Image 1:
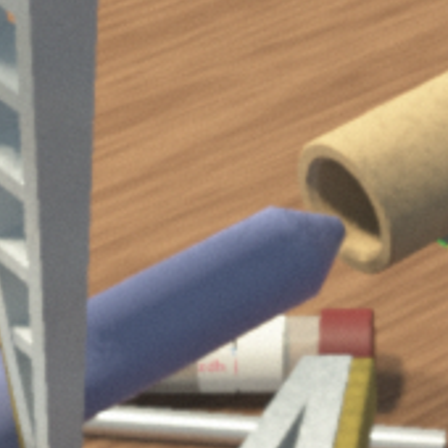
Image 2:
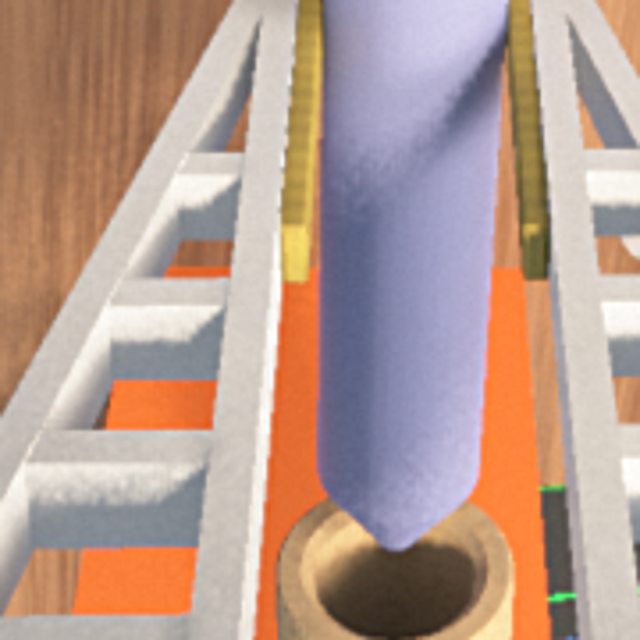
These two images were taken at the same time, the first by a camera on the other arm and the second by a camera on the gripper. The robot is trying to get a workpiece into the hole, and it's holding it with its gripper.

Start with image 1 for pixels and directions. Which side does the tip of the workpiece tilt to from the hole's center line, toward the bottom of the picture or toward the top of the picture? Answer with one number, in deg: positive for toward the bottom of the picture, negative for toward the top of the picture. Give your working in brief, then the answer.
Tip at [338, 227]
50 mm back along its center line: [75, 366]
If it were straight, that would be at [79, 370]
The difference has a component of 4.9 px toward the top of the picture
At about 6.67 px/mm, that's 4.9 / 6.67 = 0.7 mm
Its rear end leans asin(0.7 / 50) = 1° that way, so its tip points toward the bottom of the picture
Final answer: 1
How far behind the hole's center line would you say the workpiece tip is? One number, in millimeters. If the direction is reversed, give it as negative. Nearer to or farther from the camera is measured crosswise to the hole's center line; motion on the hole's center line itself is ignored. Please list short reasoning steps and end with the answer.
Image 1: tip at [338, 227], hole at [343, 209]
Image 2: tip at [395, 534], hole at [394, 566]
Let g be the gap along the axis, d the offset away from image 1's camera, and s the offset downward in image 1
s ≈ 2.3 mm
In image 1 it looks 2.1 mm out along the axis: 0.88 g + 0.48 d = 2.1
In image 2 it looks 0.0 mm across the axis (right is positive): 0.71 d - 0.71 s = 0.0
Solving: g = 1.1 mm, d = 2.3 mm
Final answer: 2.3
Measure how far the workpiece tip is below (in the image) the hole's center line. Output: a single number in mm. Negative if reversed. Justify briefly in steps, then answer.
Tip at [338, 227], hole at [343, 209]
Gap along the axis ≈ 1.1 mm
Pushed straight in, it lands at [344, 224]
Its miss has a component of 14.1 px toward the bottom of the picture
Scale that way ≈ 6.11 px/mm
Offset = 14.1 / 6.11 = 2.3 mm
Final answer: 2.3
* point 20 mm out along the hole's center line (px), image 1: [244, 262]
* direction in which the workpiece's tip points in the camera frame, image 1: [0.70, -0.41, 0.58]
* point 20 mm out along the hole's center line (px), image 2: [395, 418]
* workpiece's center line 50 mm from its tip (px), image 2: [410, 138]
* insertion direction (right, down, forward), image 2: [-0.02, 0.88, 0.47]
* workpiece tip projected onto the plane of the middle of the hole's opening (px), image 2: [395, 542]
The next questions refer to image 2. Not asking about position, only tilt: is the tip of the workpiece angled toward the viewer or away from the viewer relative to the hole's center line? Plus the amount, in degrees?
0 degrees
